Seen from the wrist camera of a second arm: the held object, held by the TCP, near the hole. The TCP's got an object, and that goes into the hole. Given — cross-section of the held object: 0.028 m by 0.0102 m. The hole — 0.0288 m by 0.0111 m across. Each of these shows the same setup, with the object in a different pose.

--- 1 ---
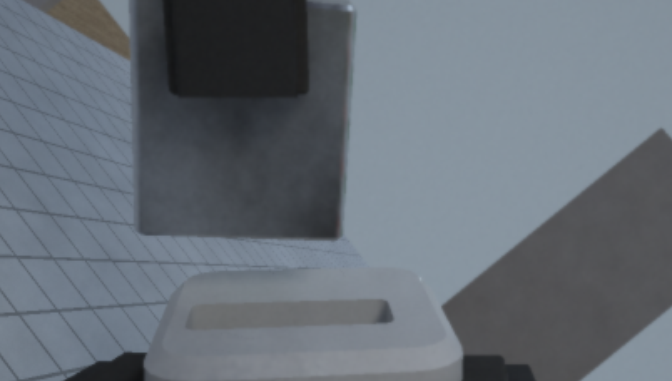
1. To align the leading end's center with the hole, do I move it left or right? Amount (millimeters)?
Right, 6.7 mm
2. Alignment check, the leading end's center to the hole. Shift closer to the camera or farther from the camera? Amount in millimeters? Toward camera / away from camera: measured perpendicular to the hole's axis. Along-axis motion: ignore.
Closer, 2.7 mm
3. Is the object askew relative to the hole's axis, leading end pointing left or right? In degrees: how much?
Left, 2.7°
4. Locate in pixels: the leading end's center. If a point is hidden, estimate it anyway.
(242, 227)
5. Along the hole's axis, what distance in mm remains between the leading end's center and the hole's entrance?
12.4 mm

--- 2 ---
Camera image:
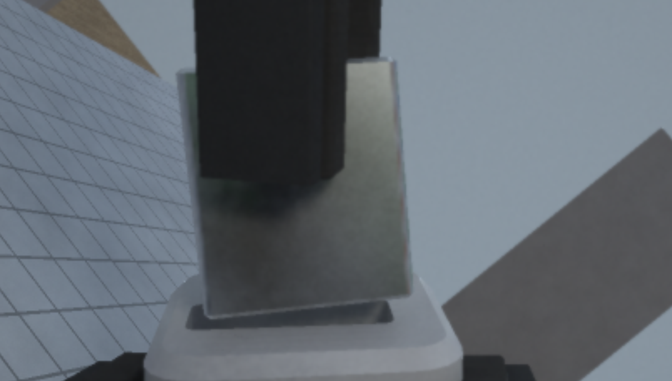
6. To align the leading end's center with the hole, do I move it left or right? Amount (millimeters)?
Left, 2.7 mm
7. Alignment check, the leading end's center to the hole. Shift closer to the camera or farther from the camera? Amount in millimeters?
Farther, 4.7 mm
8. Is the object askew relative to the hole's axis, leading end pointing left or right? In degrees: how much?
Right, 4.7°
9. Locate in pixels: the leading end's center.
(310, 300)
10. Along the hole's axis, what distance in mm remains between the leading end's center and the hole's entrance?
3.5 mm

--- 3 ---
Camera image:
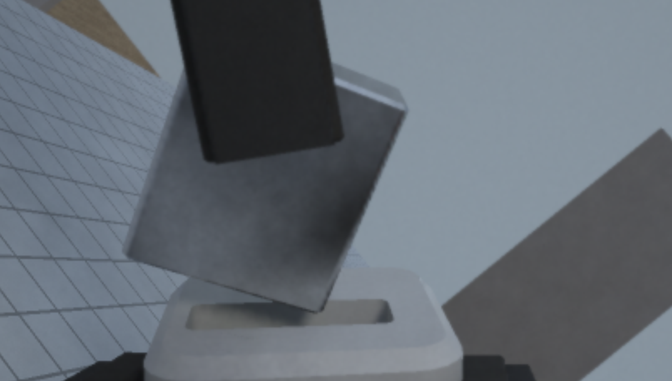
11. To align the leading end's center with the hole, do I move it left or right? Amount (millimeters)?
Right, 8.9 mm
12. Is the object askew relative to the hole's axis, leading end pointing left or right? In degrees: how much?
Left, 20.3°
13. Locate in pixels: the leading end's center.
(226, 272)
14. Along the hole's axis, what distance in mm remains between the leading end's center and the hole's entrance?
6.5 mm

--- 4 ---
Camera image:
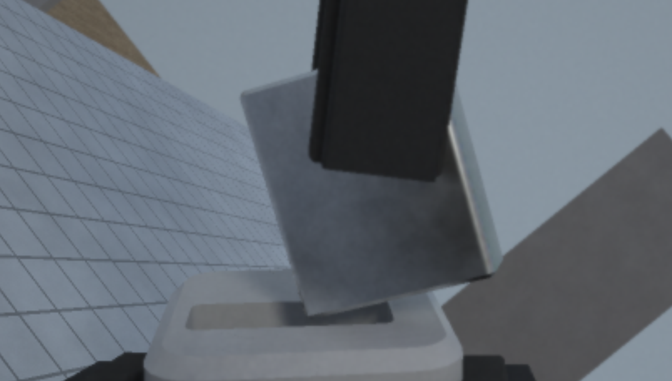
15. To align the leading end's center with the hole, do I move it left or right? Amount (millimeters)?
Left, 16.3 mm
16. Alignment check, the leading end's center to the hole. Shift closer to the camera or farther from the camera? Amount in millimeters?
Farther, 4.1 mm
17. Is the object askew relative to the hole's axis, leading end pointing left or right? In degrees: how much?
Right, 16.2°
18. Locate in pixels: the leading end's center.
(406, 290)
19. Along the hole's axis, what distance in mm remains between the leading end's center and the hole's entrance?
4.7 mm
